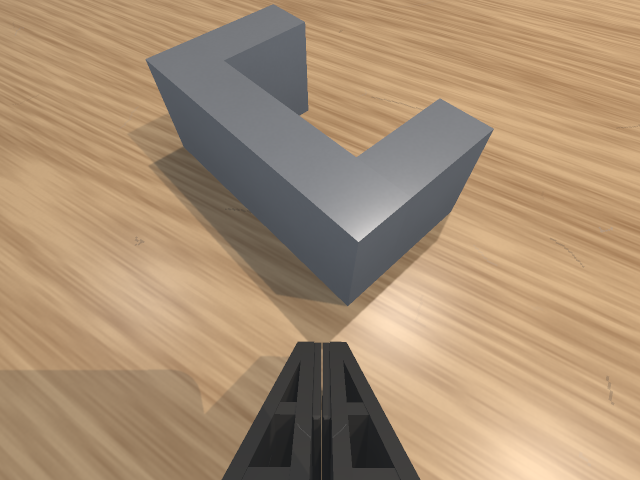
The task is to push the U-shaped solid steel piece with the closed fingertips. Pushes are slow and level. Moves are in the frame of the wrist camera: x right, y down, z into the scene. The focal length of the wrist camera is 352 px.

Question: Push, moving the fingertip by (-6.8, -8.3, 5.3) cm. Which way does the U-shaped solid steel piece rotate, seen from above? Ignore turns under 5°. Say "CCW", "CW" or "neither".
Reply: neither

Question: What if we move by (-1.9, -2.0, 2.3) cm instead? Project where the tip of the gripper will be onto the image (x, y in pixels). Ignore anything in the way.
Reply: (252, 269)
